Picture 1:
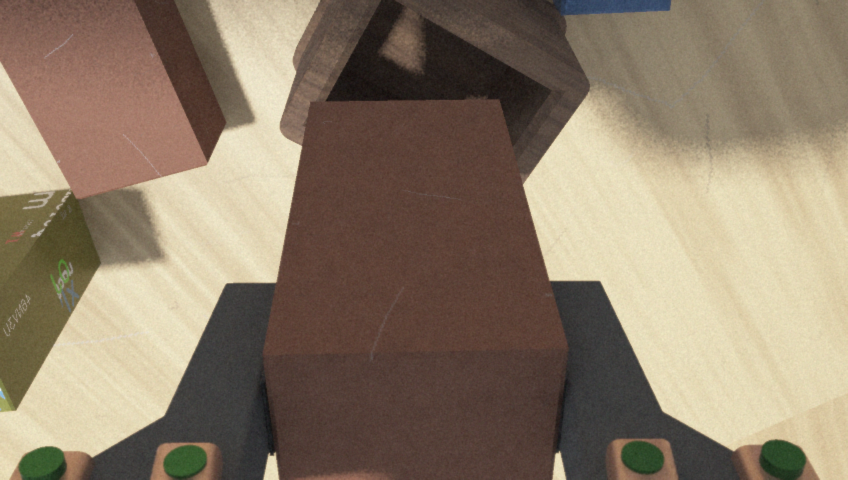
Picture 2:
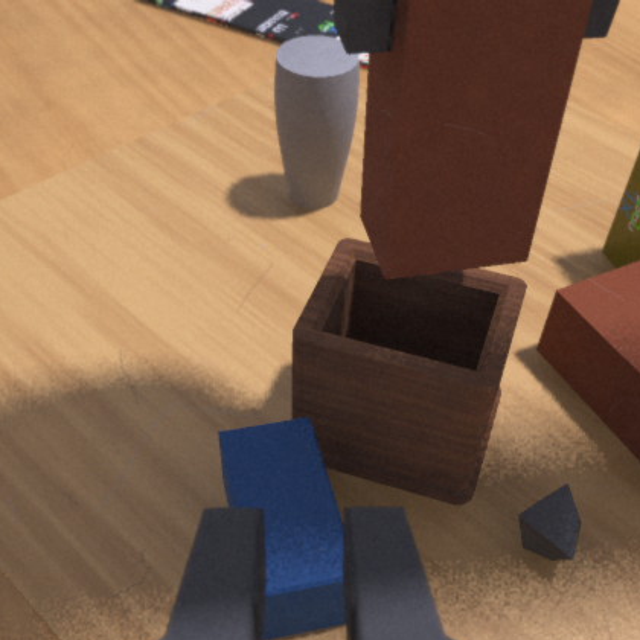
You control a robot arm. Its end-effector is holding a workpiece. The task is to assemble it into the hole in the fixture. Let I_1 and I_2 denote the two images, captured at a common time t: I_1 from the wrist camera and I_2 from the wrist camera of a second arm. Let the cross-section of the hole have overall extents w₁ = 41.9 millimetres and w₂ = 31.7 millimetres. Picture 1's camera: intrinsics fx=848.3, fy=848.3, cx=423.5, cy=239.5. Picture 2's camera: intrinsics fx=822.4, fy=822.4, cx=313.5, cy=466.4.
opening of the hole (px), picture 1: (433, 108)
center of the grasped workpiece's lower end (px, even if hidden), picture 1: (405, 159)
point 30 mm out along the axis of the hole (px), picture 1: (437, 168)
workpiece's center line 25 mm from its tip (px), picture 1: (408, 224)
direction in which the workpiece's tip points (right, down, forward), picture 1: [-0.04, -0.54, 0.84]
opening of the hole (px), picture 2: (413, 306)
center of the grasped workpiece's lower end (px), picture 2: (441, 240)
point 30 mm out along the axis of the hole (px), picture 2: (428, 211)
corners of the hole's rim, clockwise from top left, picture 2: (356, 253), (501, 288), (477, 365), (321, 325)
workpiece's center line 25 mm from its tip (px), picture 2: (454, 150)
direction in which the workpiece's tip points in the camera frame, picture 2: [0.00, 0.63, 0.78]
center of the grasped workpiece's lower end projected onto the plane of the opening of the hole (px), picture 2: (431, 294)
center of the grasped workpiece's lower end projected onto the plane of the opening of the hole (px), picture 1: (405, 124)
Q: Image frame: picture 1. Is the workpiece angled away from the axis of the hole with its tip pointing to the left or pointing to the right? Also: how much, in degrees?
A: 1° left
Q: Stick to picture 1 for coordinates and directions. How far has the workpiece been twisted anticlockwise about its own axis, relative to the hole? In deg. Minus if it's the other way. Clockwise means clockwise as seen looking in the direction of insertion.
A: +30
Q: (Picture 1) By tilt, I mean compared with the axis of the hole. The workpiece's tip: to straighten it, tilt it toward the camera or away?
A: Away, by 2°.
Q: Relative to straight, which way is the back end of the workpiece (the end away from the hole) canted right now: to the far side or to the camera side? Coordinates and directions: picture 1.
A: Far side
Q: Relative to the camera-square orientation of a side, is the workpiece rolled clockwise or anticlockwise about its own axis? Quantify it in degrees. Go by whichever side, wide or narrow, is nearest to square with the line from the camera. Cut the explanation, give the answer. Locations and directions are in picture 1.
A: 2° clockwise
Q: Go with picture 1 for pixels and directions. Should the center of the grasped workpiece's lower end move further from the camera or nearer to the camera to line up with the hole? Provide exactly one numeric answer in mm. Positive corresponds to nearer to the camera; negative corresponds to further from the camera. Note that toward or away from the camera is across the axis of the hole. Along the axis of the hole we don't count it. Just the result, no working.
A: +3.6
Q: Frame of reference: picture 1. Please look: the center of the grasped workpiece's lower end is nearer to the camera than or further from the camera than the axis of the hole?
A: further
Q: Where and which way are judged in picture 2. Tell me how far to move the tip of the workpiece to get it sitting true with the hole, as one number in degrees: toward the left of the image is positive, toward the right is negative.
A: 2°
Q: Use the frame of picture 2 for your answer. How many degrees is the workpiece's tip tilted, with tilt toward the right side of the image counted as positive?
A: 2°
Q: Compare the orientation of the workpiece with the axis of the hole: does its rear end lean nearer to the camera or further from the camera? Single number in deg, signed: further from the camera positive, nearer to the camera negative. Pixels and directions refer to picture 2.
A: +1
